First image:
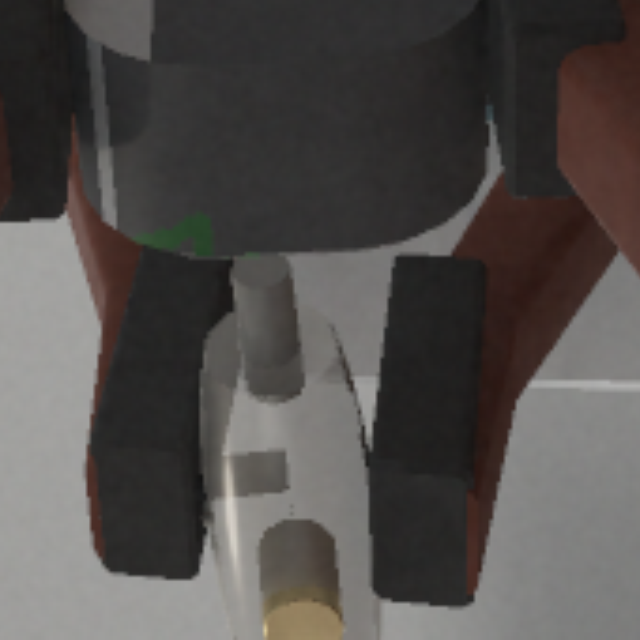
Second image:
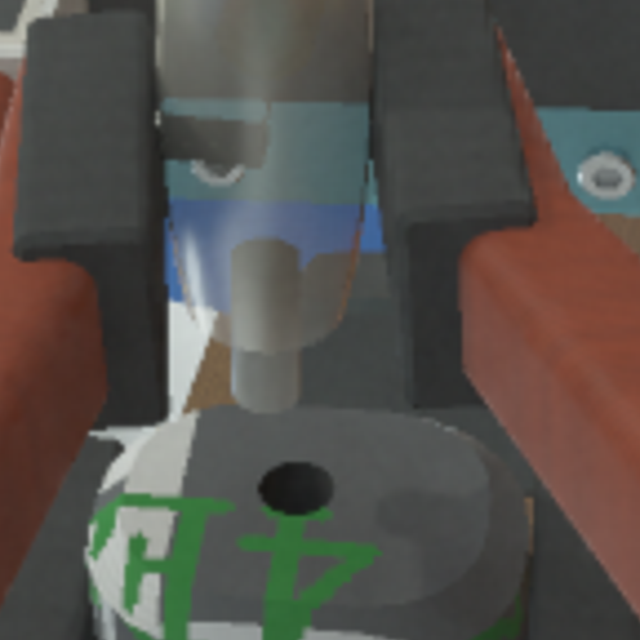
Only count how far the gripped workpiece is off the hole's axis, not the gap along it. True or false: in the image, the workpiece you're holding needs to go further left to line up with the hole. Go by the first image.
False
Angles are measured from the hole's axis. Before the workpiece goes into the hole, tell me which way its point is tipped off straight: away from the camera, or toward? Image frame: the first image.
Away
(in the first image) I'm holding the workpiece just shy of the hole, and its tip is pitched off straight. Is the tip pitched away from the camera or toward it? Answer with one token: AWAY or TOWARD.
AWAY
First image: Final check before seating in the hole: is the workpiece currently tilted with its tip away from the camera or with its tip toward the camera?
It is tilted with its tip 2° away from the camera.
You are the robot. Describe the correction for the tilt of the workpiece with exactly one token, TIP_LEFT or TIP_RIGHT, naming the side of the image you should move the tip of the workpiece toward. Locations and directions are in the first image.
TIP_RIGHT
